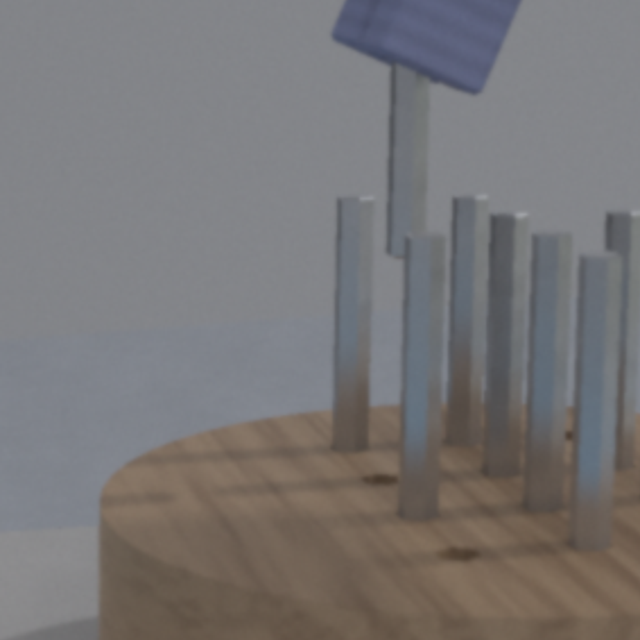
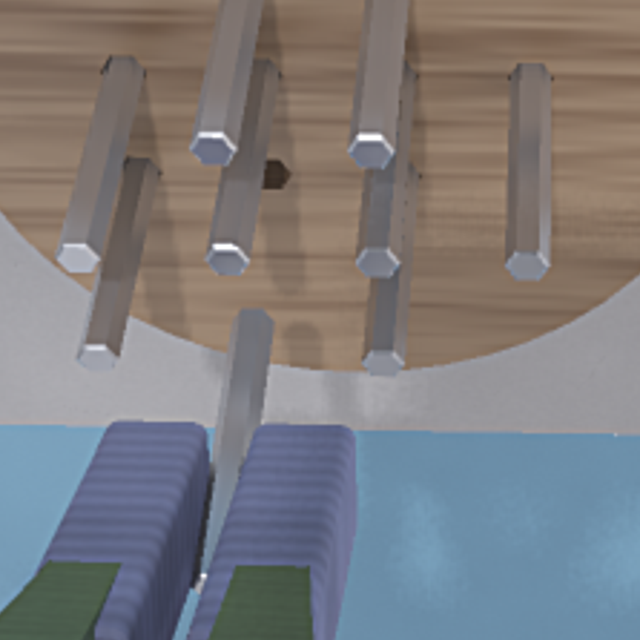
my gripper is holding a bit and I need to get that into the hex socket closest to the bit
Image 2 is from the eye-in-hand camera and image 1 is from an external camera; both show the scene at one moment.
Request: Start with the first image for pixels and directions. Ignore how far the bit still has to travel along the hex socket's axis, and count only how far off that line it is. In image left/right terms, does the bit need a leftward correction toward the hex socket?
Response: Yes
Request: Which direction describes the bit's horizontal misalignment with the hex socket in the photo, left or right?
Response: Right
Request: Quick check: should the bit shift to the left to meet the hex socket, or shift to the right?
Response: It should shift to the left.
